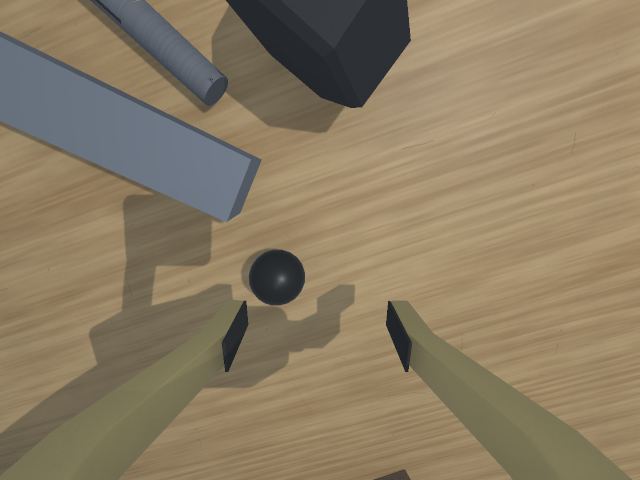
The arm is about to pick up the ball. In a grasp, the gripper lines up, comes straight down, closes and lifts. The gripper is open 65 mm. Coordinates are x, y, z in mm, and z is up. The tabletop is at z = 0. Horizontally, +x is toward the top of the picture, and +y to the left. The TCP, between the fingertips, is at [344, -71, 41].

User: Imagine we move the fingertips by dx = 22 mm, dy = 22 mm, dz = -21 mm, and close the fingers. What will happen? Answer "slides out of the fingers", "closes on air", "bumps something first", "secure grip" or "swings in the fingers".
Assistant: slides out of the fingers
